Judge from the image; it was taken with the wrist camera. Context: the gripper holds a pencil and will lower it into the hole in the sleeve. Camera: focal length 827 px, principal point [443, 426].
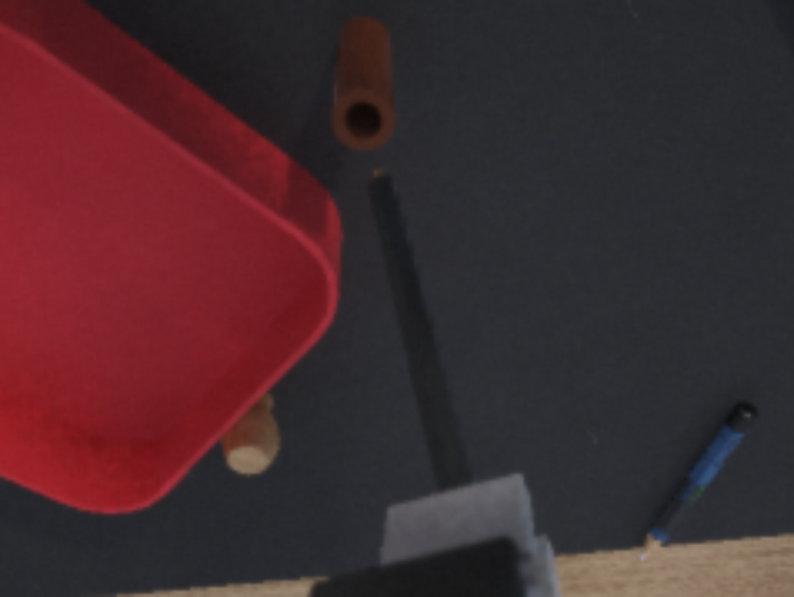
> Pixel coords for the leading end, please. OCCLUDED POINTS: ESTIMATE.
[376, 166]
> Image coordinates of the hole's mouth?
[363, 120]
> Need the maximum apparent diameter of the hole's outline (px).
38
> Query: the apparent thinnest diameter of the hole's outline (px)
36
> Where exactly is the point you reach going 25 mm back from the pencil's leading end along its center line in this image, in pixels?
[391, 223]
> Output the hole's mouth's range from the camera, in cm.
22.3 cm
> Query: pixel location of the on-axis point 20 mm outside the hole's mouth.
[362, 155]
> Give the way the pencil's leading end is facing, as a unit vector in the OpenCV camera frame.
[-0.19, -0.74, 0.64]
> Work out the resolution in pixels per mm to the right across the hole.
4.0
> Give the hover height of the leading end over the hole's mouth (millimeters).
3.1
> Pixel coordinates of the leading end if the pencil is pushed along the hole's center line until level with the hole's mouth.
[376, 161]
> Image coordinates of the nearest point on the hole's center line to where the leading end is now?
[363, 125]
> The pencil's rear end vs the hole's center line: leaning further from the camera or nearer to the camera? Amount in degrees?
6° further
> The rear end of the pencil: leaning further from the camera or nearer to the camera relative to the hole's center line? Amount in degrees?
6° further
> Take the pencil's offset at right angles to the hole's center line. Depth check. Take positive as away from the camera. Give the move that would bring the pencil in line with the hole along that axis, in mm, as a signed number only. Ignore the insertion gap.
-10.6
